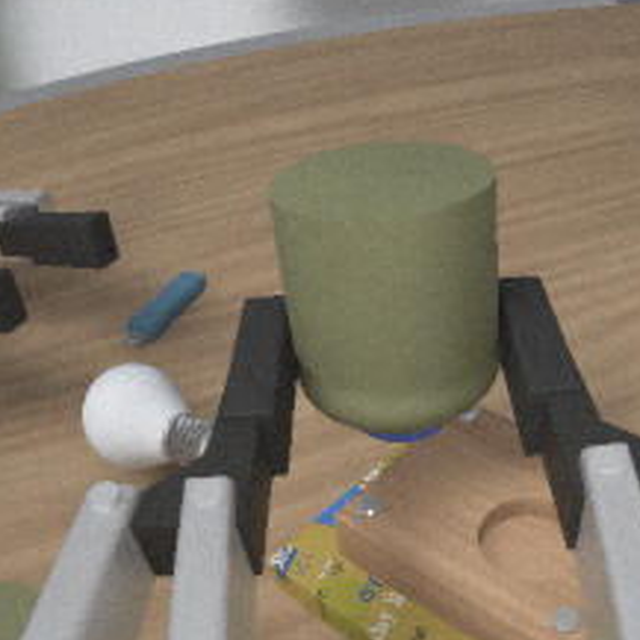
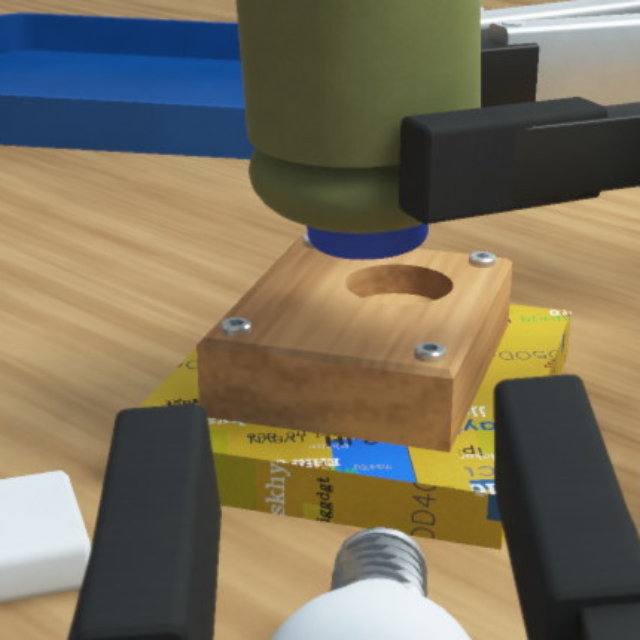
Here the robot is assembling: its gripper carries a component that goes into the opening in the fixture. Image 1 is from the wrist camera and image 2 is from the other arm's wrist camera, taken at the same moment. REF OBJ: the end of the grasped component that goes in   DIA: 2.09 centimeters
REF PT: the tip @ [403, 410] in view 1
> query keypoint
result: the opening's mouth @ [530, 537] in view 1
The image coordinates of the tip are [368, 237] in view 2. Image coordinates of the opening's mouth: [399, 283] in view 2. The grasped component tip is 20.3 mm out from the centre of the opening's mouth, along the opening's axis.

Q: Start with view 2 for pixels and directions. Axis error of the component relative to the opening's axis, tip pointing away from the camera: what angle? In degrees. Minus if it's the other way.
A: 2.8

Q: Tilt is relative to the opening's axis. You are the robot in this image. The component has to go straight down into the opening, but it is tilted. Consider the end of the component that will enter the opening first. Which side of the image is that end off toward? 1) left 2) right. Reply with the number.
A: 2

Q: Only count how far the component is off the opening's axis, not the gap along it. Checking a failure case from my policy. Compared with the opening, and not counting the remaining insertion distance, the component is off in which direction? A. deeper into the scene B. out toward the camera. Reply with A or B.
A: B

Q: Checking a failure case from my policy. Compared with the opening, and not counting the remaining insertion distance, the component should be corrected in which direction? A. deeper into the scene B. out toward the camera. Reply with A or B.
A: A

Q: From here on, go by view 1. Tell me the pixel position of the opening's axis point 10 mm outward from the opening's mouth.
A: [534, 506]

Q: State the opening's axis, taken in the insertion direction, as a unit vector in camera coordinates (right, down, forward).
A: [0.05, 0.84, 0.54]

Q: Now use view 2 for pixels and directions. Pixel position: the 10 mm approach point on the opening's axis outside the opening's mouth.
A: [400, 235]

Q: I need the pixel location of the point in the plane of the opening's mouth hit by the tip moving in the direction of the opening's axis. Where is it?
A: [366, 344]

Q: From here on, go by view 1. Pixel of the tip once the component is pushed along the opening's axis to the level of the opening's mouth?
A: [409, 478]

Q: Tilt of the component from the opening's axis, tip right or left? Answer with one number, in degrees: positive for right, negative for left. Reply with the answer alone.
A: 1.4

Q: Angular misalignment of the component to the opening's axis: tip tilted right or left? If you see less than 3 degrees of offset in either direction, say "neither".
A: neither
